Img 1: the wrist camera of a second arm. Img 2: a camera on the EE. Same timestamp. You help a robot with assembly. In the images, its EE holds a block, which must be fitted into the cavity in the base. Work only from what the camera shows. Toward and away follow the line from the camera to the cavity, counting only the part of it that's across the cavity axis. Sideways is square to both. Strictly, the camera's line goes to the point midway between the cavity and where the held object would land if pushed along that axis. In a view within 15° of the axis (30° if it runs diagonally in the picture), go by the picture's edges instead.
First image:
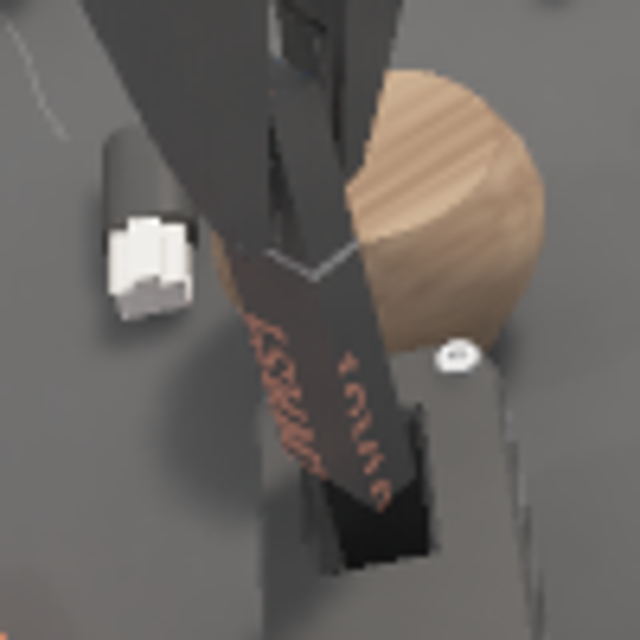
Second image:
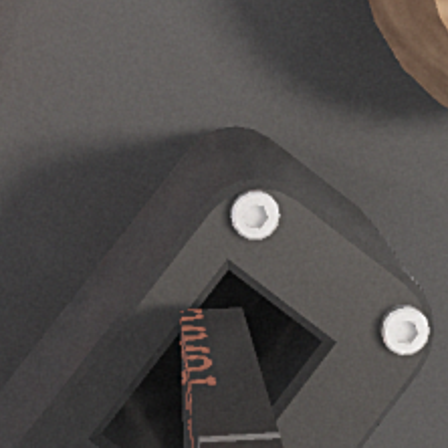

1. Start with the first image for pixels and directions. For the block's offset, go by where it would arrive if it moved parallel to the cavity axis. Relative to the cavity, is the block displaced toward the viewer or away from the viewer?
Away from the viewer

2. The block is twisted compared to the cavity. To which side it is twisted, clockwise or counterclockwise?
Counterclockwise

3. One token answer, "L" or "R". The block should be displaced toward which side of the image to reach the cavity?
R

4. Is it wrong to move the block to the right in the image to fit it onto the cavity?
No

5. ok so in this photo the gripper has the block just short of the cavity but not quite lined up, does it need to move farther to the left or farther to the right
farther to the right
